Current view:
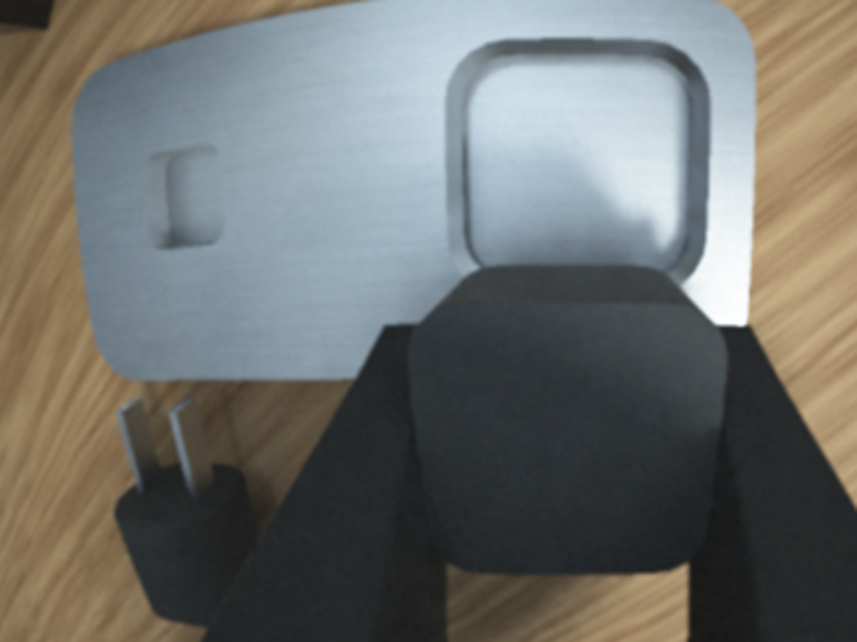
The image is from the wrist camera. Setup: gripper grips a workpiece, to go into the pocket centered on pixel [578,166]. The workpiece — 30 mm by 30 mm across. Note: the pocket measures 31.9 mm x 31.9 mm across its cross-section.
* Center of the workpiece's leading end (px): (567, 377)
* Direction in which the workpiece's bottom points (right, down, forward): [0.00, -0.34, 0.94]
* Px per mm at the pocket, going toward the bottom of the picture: 7.3
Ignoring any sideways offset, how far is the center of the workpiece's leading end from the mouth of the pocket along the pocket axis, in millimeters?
Unclear when looking along the axis: roughly 0 to 10 mm. A look from the side would settle it.
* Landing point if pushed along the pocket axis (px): (567, 362)
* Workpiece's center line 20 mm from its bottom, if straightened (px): (567, 442)
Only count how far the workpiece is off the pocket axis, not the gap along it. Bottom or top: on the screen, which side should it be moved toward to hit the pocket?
top
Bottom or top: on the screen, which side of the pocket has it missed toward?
bottom
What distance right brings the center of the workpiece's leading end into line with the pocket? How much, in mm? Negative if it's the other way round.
1
